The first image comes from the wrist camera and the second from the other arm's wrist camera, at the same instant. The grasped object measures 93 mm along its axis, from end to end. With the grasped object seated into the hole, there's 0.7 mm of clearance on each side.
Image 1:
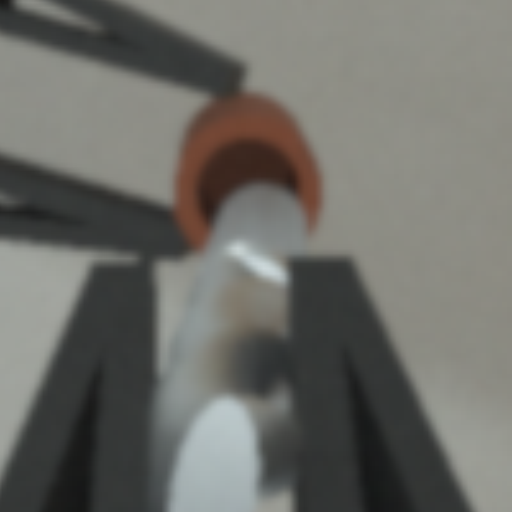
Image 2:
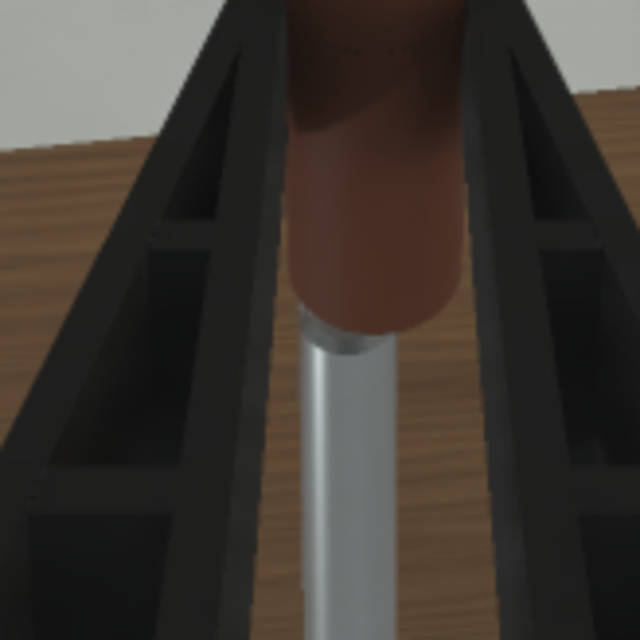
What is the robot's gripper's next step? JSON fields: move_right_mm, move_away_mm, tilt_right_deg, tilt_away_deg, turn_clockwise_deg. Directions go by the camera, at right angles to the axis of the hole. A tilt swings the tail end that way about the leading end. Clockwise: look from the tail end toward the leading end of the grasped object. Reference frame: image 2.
{"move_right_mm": 2.0, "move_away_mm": -1.7, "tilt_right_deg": 0, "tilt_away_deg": 2, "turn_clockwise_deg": 0}
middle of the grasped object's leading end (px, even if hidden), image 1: [262, 231]
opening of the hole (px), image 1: [248, 192]
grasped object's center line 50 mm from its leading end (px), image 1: [244, 326]
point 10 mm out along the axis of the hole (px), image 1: [250, 205]
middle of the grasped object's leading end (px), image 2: [347, 305]
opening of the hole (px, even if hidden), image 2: [375, 259]
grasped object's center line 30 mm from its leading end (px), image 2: [349, 594]
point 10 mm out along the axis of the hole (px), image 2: [375, 360]
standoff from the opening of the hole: 6.4 mm
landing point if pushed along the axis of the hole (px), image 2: [346, 240]
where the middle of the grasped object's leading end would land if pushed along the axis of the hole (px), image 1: [260, 221]
